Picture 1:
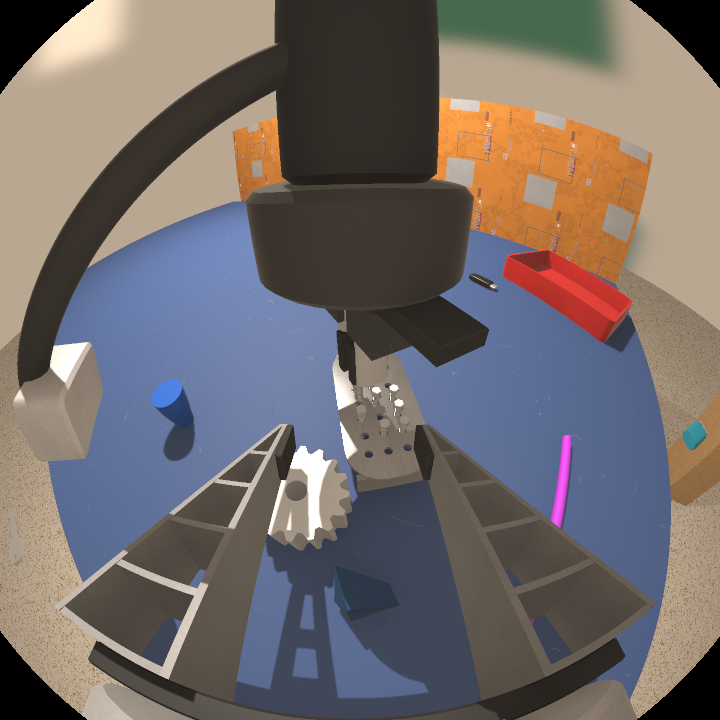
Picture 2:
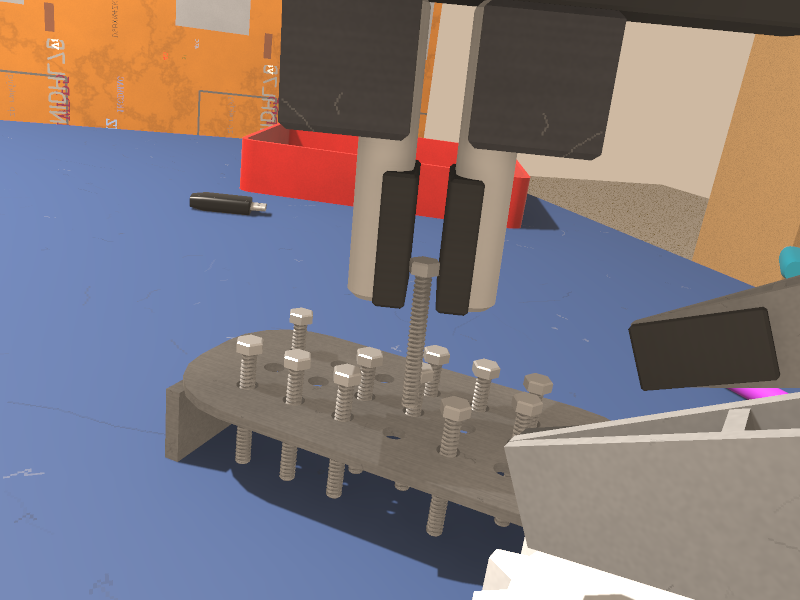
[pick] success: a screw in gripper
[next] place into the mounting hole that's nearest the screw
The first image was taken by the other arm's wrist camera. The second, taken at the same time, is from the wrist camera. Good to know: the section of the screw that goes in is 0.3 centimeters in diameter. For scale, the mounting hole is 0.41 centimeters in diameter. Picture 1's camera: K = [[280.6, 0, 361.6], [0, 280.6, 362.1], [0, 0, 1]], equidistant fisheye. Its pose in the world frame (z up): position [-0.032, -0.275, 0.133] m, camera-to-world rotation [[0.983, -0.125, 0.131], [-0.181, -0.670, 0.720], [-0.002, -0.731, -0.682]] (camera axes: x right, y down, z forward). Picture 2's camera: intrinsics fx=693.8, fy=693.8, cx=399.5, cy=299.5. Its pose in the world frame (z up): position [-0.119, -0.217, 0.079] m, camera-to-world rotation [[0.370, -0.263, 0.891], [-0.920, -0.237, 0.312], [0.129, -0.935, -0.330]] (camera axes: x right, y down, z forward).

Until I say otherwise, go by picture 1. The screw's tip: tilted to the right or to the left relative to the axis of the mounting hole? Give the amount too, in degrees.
1 deg right
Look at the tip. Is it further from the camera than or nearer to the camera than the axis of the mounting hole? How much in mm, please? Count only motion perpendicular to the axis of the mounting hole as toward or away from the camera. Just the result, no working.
1.6 mm nearer
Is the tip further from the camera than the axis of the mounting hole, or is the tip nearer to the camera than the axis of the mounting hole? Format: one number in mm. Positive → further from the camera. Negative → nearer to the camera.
-1.6
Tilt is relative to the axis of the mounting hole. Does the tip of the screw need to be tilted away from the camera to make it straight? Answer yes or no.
yes
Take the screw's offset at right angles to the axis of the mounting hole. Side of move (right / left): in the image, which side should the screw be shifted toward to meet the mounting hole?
Left
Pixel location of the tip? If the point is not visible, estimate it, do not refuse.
(360, 399)
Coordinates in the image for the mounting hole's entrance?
(358, 404)
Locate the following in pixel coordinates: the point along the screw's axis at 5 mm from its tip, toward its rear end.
(359, 392)
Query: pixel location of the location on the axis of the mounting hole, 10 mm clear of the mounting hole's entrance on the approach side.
(357, 391)
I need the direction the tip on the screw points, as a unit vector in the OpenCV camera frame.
[0.01, 0.75, 0.66]
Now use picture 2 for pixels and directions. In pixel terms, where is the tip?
(409, 404)
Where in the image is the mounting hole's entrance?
(394, 433)
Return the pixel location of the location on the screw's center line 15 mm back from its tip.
(418, 323)
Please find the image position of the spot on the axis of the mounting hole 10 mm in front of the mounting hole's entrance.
(401, 381)
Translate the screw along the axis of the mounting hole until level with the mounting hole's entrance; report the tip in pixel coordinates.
(405, 433)
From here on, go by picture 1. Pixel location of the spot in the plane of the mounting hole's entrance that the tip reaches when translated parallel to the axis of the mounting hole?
(360, 406)
